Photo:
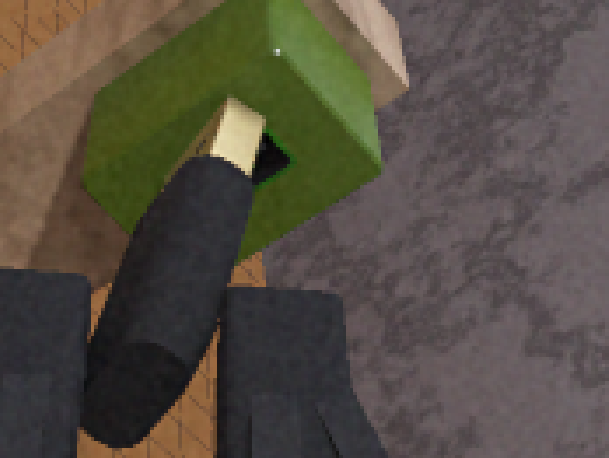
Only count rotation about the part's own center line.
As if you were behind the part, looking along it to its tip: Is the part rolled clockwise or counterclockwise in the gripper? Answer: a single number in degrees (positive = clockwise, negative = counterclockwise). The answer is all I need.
+28.7
